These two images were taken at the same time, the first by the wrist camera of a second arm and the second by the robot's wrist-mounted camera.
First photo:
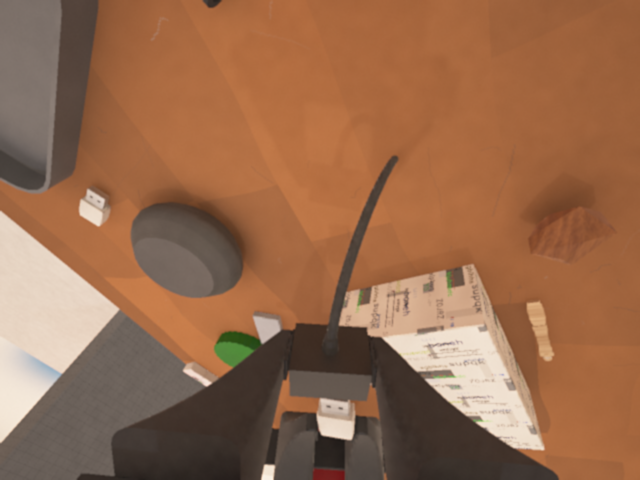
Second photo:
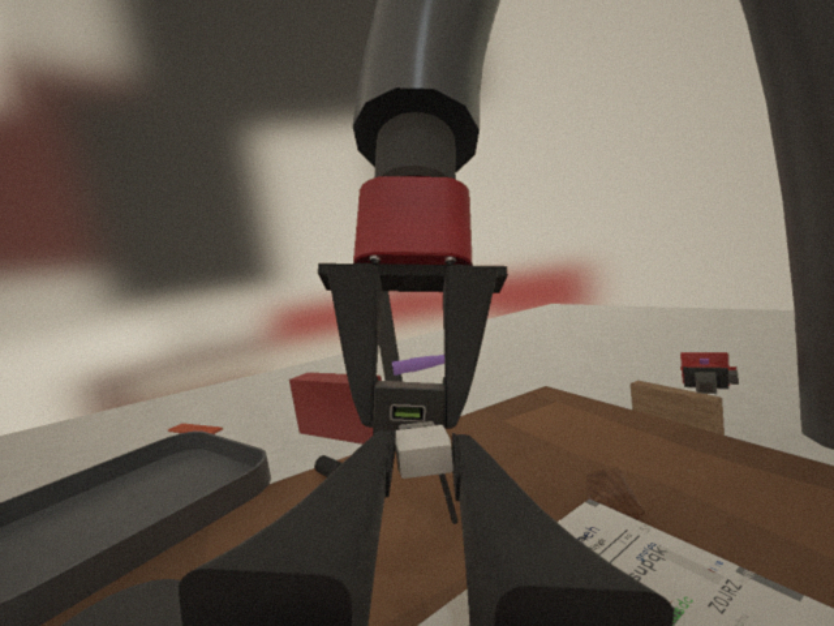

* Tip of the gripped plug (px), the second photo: (416, 429)
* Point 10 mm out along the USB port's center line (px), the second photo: (406, 419)
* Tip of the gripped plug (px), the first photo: (334, 395)
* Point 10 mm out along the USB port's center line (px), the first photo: (326, 389)
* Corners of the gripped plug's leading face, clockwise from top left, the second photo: (399, 424), (432, 420), (433, 433), (400, 437)
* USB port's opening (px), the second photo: (407, 413)

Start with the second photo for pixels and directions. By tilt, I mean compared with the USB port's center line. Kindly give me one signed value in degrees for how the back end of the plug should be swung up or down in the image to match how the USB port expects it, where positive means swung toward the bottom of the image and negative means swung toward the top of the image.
-2°

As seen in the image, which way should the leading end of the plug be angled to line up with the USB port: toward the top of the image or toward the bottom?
bottom

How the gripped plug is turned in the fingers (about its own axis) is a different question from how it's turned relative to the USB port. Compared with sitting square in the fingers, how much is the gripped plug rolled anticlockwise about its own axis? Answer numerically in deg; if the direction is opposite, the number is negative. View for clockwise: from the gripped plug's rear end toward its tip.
8
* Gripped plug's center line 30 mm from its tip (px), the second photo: (426, 461)
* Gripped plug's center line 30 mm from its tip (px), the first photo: (337, 428)
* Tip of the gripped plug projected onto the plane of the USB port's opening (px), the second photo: (417, 417)
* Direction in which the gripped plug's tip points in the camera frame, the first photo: [-0.07, -0.82, -0.57]

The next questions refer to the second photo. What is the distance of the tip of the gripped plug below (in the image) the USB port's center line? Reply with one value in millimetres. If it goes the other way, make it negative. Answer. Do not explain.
1.9

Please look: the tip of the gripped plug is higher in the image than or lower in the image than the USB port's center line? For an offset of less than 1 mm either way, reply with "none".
Lower
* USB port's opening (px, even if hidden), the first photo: (327, 374)
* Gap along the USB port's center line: 16.8 mm
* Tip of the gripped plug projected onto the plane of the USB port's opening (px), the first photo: (337, 371)

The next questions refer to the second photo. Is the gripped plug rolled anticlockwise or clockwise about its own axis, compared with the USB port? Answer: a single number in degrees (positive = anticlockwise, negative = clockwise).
8

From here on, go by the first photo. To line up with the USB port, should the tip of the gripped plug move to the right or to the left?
Left

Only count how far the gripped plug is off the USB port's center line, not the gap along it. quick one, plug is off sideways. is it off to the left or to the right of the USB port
to the right
